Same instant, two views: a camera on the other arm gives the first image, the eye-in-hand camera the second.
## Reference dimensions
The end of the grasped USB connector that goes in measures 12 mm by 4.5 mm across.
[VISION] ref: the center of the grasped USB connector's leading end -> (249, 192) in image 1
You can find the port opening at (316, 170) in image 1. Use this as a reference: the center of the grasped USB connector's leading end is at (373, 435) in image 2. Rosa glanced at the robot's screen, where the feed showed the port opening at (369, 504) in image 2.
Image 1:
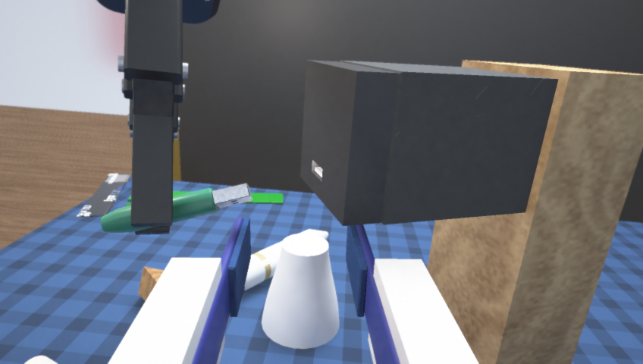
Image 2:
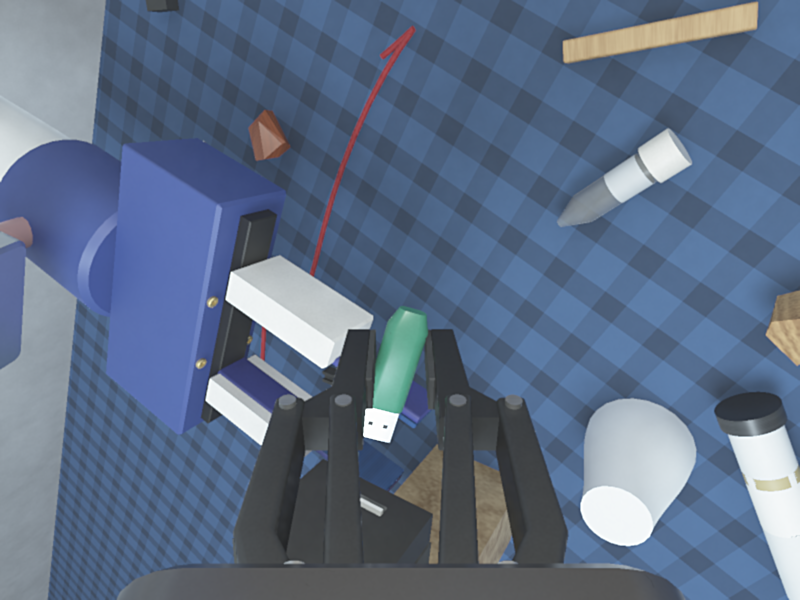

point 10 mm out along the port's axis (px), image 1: (290, 171)
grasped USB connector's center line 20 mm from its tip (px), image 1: (192, 205)
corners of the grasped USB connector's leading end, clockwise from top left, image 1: (247, 183), (249, 188), (252, 200), (249, 195)
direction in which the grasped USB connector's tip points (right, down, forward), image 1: [0.97, -0.22, 0.13]
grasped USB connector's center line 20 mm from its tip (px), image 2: (389, 386)
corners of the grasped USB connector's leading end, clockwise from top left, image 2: (357, 428), (389, 436), (389, 443), (356, 434)
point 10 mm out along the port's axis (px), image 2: (370, 483)
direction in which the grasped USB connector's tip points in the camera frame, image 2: [-0.28, 0.92, 0.27]
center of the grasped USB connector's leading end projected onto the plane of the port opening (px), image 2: (370, 490)
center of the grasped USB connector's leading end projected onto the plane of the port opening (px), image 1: (318, 188)

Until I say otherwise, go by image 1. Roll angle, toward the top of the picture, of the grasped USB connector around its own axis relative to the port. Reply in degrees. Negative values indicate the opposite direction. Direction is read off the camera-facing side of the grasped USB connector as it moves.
31

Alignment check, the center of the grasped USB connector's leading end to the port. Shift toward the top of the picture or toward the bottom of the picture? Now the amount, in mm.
6.8 mm up

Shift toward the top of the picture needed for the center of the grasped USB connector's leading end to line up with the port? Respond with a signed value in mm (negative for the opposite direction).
6.8

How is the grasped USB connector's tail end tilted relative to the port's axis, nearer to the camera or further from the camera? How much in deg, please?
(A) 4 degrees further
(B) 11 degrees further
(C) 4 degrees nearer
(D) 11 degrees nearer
B

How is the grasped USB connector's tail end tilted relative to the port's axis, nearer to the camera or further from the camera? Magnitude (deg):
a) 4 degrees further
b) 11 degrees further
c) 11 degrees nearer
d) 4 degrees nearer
b

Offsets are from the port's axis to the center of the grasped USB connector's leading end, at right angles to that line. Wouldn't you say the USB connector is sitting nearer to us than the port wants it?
Yes

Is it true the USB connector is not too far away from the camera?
Yes

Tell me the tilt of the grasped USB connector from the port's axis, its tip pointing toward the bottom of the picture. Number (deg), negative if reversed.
-10

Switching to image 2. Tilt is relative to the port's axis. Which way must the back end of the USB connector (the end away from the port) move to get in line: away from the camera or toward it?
Toward it

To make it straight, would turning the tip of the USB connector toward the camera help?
No

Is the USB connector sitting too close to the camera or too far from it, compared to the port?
Too far

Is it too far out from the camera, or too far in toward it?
Too far out from the camera, 7.0 mm.
